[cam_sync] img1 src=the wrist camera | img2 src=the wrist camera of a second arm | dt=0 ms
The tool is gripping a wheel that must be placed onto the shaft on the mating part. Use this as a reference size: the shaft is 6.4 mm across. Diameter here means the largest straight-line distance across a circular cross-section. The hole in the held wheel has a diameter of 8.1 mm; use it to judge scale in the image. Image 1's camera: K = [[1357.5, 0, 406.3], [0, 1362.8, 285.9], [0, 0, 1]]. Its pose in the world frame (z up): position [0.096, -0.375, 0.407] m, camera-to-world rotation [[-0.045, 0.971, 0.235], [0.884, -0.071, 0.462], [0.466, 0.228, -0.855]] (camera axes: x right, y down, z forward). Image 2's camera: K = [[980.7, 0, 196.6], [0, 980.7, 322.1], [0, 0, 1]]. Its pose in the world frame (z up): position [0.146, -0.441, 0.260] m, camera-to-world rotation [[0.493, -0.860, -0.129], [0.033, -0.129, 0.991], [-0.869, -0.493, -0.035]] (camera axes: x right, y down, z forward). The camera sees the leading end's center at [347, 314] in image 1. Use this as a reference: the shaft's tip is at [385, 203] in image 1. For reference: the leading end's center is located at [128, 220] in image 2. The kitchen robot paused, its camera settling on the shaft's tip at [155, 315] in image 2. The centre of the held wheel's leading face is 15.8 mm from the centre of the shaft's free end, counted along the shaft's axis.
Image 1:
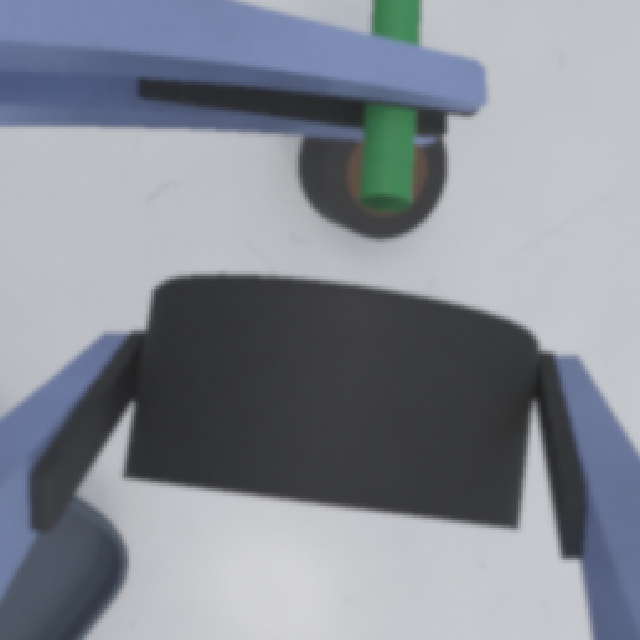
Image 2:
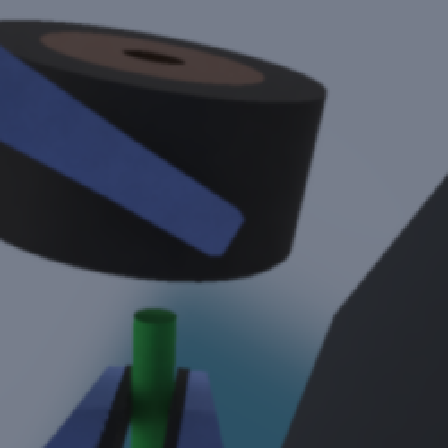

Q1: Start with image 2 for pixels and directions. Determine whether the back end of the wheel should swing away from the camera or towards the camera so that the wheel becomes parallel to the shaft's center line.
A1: Away

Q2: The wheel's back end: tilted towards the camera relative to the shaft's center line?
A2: Yes

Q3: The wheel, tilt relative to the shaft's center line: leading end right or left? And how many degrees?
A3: 7.5° left

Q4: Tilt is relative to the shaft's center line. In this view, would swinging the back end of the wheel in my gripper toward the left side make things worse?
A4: No

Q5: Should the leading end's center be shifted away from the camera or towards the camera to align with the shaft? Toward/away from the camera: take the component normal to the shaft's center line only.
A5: Away

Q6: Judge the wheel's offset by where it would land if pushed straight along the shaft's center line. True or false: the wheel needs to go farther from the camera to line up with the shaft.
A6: True
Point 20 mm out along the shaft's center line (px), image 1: [375, 362]
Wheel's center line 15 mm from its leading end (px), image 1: [329, 443]
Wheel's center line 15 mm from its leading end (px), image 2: [145, 110]
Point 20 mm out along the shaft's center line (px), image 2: [159, 181]
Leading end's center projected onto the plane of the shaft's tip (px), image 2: [126, 328]
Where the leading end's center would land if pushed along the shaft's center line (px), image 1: [356, 185]

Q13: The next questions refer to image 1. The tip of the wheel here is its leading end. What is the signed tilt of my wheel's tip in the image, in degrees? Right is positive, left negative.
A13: 4.1°

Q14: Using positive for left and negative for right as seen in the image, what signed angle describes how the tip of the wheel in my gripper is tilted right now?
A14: -4.1°
